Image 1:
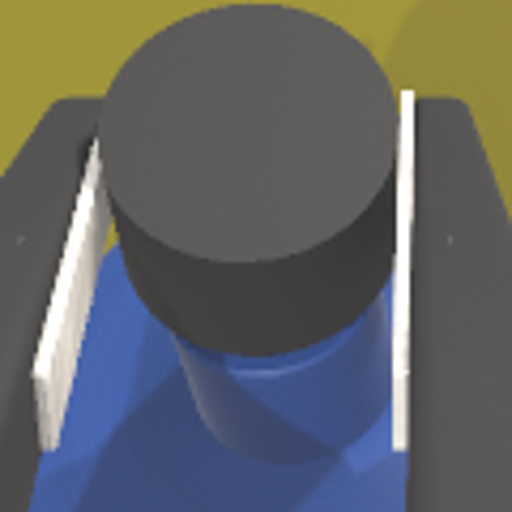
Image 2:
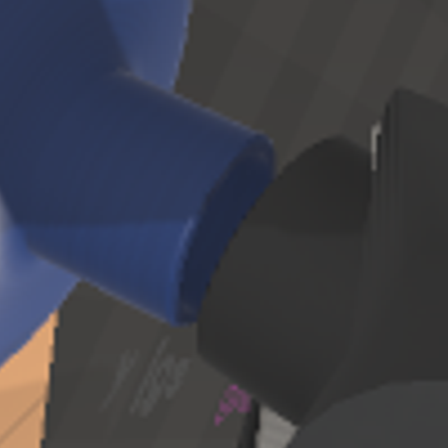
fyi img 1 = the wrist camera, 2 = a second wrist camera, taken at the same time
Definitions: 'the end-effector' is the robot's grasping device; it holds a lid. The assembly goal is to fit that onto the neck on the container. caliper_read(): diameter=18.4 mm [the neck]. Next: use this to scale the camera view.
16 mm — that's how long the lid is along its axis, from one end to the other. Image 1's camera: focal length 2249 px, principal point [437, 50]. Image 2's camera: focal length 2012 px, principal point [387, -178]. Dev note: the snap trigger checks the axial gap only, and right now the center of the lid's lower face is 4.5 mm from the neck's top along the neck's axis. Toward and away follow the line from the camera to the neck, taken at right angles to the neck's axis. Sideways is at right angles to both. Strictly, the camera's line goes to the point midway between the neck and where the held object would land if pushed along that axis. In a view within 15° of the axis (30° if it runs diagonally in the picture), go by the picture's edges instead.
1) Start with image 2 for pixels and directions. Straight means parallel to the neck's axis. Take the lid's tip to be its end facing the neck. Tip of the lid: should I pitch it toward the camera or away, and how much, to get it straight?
Toward, 3°

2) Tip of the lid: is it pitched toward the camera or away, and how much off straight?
Away, 3°

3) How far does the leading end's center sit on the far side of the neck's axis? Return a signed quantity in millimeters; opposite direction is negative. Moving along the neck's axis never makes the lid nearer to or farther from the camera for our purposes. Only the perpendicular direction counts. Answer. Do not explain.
1.8

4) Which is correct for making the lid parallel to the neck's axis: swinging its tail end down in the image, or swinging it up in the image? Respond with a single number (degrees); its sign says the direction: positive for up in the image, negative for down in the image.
7

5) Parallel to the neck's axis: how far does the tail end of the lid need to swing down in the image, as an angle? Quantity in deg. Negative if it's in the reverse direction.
-7

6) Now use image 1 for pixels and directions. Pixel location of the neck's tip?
[268, 279]

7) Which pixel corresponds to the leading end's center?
[261, 230]

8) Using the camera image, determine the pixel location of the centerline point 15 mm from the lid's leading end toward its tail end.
[248, 135]

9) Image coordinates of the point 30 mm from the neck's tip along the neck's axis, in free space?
[204, 56]

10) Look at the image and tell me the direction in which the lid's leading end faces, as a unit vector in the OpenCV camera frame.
[0.00, 0.55, 0.83]

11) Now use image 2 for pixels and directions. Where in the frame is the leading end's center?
[278, 249]

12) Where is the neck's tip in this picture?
[225, 232]

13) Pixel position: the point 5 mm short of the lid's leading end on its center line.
[323, 278]

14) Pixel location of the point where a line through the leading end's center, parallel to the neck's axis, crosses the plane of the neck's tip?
[234, 228]

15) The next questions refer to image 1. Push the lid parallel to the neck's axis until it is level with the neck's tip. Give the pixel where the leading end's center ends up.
[269, 260]

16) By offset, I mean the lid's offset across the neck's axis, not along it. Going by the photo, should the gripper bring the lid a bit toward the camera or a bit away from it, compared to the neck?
A bit toward the camera, 1.8 mm.

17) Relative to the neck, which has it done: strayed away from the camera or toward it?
away
